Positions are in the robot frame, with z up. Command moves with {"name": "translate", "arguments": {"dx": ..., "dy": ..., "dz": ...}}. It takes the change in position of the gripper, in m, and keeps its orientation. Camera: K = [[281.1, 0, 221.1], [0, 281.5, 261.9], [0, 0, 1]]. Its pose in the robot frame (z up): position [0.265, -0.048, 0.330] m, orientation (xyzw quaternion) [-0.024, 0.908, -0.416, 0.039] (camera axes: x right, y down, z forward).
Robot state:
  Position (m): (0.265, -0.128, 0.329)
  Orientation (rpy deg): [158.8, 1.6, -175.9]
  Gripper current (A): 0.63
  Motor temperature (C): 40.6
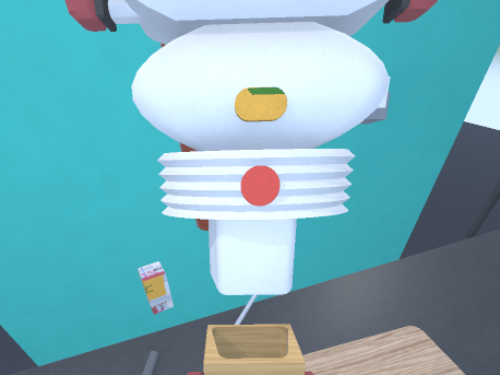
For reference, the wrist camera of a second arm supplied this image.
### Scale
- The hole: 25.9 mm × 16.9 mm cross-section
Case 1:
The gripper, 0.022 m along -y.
{"name": "translate", "arguments": {"dx": 0.000, "dy": -0.022, "dz": 0.000}}

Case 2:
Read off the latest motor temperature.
40.6 C
